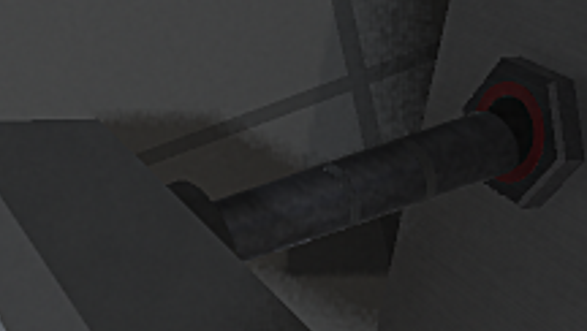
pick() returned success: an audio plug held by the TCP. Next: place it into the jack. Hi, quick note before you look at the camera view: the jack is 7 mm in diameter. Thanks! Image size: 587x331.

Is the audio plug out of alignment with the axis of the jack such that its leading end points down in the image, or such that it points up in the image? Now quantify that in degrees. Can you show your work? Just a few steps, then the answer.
Leading end at [500, 139]
20 mm back along its center line: [302, 206]
If it were straight, that would be at [288, 143]
The difference has a component of 62.7 px down in the image
At about 10.58 px/mm, that's 62.7 / 10.58 = 5.9 mm
Its rear end leans asin(5.9 / 20) = 17° that way, so its leading end points up in the image
So: up, 17 degrees
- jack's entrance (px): [507, 132]
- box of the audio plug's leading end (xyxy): [482, 117, 519, 161]
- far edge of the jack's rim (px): [482, 132]
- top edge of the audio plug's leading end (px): [493, 117]

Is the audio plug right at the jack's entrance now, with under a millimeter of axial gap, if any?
yes
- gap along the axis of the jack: 0.8 mm
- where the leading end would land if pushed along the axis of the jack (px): [509, 139]
